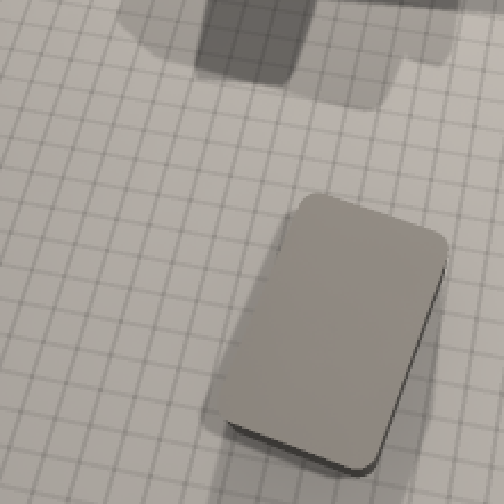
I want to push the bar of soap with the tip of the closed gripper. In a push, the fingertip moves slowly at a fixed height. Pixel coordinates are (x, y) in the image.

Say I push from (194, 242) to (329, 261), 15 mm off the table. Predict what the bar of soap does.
It slides, and turns clockwise by about 20° (seen from above).
